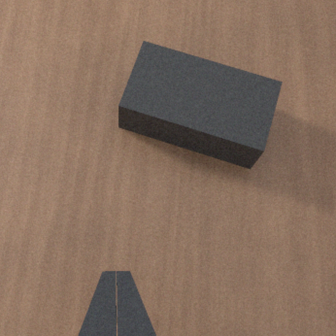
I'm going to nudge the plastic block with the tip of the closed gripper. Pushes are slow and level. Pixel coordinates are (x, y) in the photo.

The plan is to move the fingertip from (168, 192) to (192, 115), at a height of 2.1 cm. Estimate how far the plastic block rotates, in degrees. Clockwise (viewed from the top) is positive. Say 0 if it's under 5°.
0

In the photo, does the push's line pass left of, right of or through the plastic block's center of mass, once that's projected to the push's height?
Through it
